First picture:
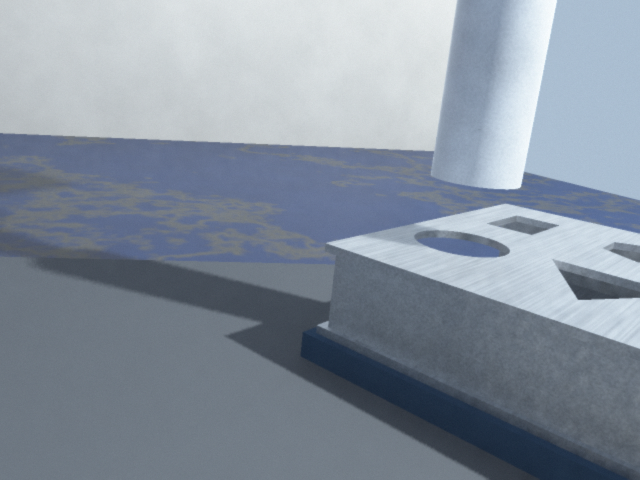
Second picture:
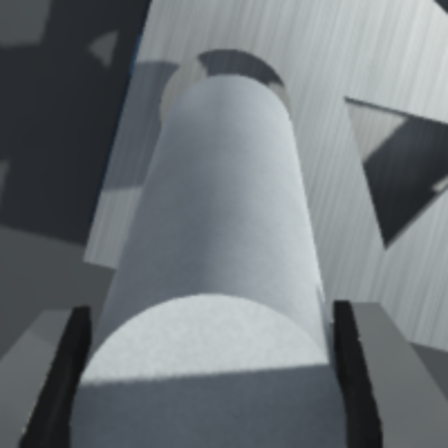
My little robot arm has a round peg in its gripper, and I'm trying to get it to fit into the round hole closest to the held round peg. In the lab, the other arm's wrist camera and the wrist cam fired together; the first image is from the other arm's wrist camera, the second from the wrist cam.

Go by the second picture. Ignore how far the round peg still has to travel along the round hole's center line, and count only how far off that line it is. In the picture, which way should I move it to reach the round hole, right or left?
left
